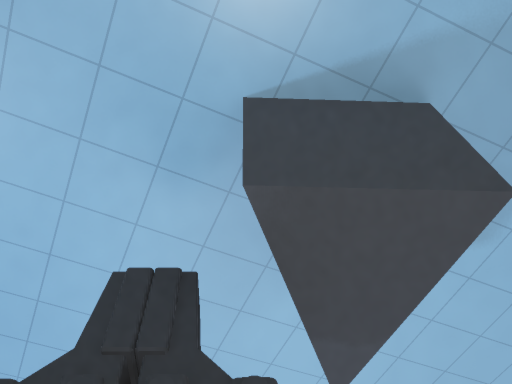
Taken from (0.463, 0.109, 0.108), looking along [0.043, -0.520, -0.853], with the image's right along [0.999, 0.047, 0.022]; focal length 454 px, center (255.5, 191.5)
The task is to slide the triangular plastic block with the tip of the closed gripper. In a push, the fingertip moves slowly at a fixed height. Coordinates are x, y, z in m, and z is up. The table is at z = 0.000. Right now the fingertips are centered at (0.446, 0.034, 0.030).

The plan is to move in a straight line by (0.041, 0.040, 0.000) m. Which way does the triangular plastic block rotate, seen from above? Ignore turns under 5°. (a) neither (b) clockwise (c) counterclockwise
b

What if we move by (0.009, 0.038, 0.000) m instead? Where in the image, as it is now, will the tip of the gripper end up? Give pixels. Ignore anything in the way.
(191, 143)

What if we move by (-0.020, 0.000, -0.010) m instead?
(82, 261)

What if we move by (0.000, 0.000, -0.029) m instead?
(174, 220)

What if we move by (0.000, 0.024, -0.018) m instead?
(163, 164)
